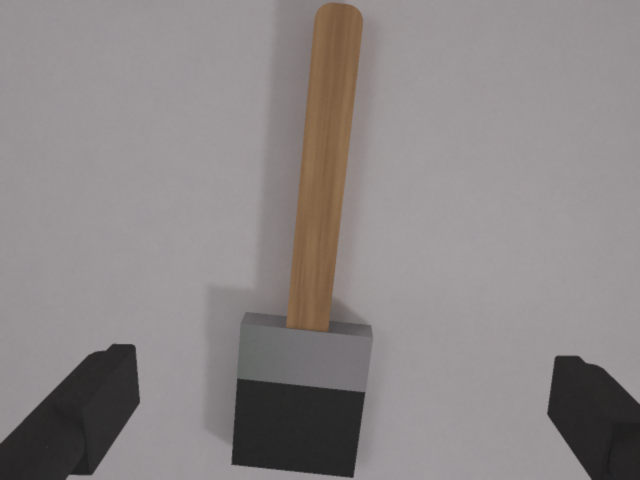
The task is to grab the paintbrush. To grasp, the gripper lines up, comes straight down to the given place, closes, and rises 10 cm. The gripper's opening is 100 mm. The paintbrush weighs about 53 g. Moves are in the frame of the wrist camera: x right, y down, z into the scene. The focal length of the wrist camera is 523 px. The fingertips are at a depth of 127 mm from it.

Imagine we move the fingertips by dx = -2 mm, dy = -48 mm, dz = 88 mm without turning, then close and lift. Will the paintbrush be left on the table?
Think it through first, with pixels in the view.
Open fingertips: (206, 204) and (449, 208)
Their height above the table: 6 mm
Way in: clear.
The fingers overlap it by 6 mm from their tips.
Width at the pads: 19 mm
Once gripped, the pads press on it head-on.
Weight: about 53 g
Center of mass: (308, 317), 49 mm horizontally from the middle of where it's gripped
The pads can hold that.
Answer: No.
